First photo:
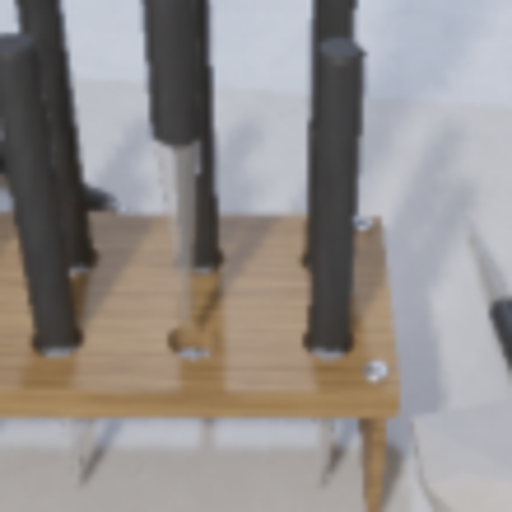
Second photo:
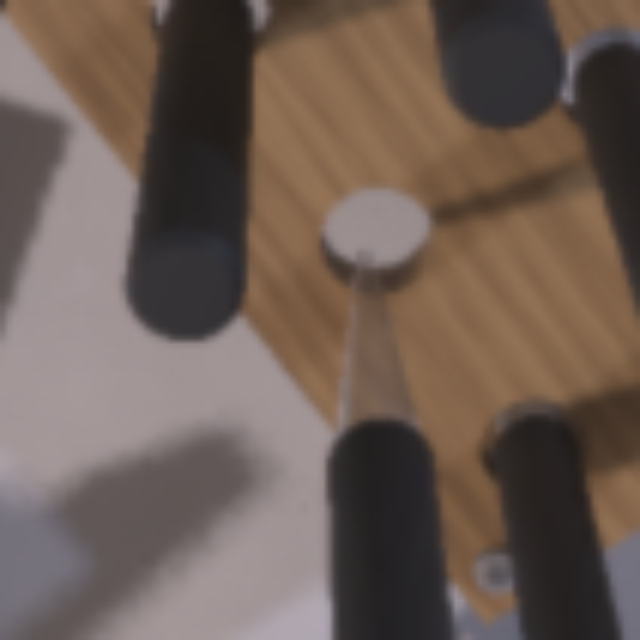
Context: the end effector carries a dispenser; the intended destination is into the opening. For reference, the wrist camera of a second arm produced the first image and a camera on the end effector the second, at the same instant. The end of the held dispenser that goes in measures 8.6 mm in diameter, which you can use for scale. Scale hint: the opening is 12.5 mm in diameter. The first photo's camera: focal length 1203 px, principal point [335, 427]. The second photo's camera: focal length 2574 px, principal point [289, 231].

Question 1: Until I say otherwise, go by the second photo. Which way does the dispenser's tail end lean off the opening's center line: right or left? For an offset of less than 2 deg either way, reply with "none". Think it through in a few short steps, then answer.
Leading end at [365, 256]
50 mm back along its center line: [381, 473]
If it were straight, that would be at [380, 472]
The difference has a component of 0.3 px right
At about 11.18 px/mm, that's 0.3 / 11.18 = 0.0 mm
Its tail end leans asin(0.0 / 50) = 0° that way
=> none
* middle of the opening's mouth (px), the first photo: [193, 340]
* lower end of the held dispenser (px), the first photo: [187, 326]
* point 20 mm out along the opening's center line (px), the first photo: [189, 268]
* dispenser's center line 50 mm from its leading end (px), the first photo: [175, 127]
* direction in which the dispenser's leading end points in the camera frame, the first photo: [-0.04, 0.72, 0.69]
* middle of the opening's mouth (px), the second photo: [377, 242]
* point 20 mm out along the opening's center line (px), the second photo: [384, 317]
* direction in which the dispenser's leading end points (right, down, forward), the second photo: [0.00, -0.38, 0.93]
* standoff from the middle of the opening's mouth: 4.8 mm
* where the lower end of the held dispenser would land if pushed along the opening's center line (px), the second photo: [364, 239]
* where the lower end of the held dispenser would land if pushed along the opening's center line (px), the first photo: [188, 343]

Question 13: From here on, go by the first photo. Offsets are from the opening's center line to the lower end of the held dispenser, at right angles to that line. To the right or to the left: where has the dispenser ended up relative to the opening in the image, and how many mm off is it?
To the left, 1.3 mm

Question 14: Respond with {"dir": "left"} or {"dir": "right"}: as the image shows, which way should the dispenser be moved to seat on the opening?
{"dir": "right"}
